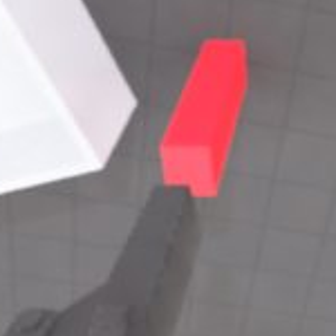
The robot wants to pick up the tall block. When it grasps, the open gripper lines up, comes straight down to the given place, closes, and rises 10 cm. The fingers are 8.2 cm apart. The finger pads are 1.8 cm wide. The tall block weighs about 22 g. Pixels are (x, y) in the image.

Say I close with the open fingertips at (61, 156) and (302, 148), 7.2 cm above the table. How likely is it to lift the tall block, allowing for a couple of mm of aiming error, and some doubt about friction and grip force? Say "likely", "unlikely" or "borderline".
borderline
